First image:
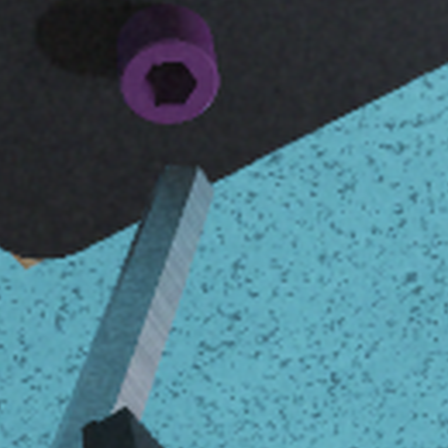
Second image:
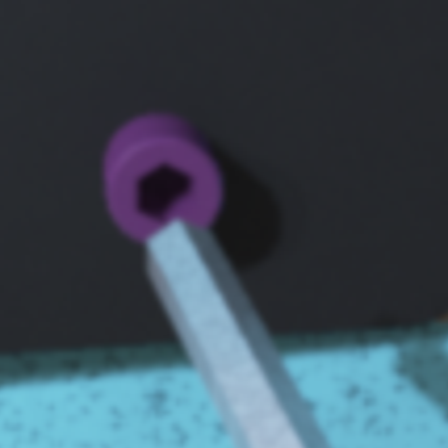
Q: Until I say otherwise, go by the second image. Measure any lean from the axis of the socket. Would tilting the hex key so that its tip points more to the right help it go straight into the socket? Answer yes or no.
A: yes
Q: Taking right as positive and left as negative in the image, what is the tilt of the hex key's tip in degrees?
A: -9°
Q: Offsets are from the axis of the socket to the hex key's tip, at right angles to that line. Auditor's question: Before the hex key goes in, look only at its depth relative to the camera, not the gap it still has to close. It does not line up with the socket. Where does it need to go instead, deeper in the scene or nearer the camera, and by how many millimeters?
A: Deeper in the scene, 1.2 mm
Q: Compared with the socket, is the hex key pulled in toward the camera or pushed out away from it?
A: Pulled in
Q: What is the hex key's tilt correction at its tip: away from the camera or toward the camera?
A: The tip needs 12° away from the camera.
